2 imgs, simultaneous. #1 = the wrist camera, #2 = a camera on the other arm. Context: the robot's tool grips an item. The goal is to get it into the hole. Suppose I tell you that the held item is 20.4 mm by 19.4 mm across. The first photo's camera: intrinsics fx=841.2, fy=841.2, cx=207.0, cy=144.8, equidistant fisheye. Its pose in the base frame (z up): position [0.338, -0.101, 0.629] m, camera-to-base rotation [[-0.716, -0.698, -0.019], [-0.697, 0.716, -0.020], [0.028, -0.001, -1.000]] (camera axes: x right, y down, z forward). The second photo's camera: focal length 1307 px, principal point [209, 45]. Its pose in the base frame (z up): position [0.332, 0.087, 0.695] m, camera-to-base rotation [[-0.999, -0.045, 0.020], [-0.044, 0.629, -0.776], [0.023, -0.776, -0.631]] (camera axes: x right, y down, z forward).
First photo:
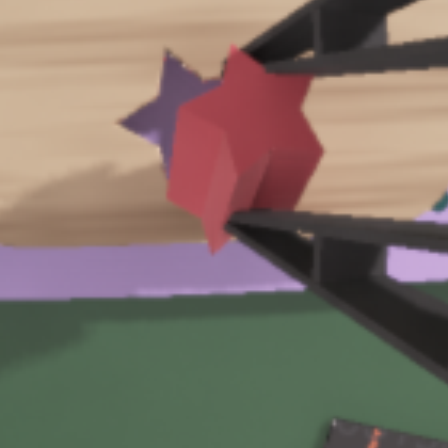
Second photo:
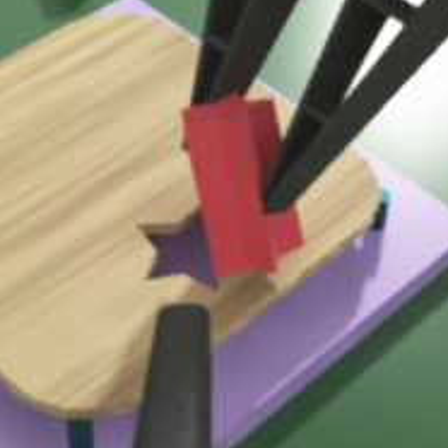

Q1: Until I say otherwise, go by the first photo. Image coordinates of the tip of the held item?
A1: [228, 199]
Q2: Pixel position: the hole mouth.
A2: [191, 120]
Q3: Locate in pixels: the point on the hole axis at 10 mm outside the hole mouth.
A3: [192, 118]
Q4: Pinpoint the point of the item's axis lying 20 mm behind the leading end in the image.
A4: [244, 150]
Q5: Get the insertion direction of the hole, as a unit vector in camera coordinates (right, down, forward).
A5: [-0.03, 0.00, 1.00]
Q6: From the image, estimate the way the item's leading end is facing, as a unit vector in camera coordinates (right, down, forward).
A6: [-0.10, 0.43, 0.90]
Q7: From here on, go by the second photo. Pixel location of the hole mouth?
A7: [190, 247]
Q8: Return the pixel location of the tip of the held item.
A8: [255, 255]
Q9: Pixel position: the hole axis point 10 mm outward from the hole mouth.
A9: [191, 215]
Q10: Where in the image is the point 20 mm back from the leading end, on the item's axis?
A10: [236, 170]
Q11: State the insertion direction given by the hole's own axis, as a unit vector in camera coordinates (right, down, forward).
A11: [-0.02, 0.78, 0.63]
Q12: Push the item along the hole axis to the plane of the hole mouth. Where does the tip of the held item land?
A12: [254, 269]
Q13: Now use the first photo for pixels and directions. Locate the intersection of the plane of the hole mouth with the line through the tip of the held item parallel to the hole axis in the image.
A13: [227, 198]
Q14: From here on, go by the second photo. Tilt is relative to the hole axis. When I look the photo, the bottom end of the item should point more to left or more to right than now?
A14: left
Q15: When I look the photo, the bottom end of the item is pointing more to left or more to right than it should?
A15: right
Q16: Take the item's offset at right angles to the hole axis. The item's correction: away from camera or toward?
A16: Away from the camera.
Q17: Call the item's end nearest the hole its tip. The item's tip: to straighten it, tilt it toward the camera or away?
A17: Away, by 22°.
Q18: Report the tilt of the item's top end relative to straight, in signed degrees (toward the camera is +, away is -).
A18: -22°
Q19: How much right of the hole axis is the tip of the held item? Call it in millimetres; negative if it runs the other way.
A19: 14
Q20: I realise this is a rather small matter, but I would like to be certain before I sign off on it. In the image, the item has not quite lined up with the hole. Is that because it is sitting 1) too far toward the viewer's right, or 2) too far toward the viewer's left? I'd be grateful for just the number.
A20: 1
